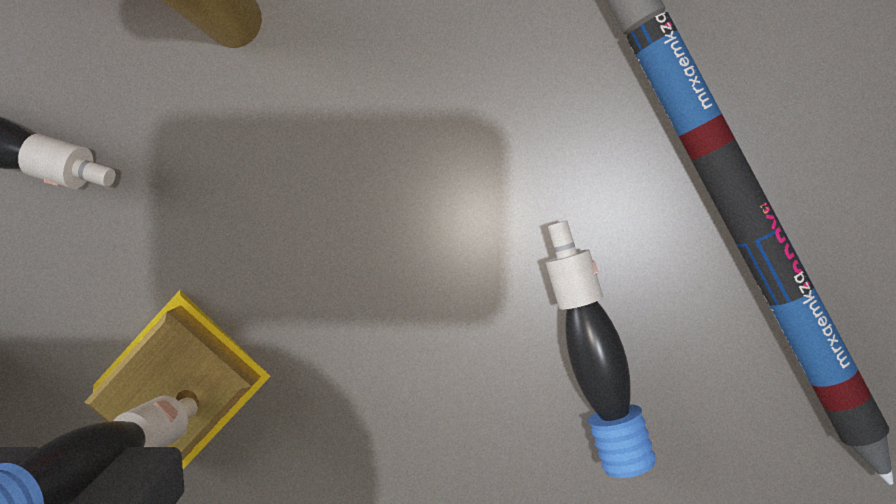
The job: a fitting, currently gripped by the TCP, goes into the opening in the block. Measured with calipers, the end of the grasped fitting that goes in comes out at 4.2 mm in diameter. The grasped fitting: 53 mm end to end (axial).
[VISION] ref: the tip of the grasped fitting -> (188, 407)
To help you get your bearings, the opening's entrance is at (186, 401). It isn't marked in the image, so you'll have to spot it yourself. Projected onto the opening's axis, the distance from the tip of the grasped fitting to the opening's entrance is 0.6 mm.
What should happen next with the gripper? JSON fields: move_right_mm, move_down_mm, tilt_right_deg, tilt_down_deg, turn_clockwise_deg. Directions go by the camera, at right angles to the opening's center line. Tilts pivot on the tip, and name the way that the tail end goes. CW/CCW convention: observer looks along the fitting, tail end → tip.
{"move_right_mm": -0.7, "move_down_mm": -1.0, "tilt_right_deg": 12, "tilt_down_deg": 1, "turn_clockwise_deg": 0}
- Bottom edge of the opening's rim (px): (187, 412)
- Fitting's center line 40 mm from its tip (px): (20, 496)
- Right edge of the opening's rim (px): (197, 401)
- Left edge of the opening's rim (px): (175, 401)
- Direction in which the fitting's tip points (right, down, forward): [0.21, -0.08, 0.97]
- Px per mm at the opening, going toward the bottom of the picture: 4.6
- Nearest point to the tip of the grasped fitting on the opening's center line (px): (185, 402)
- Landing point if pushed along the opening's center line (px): (190, 406)
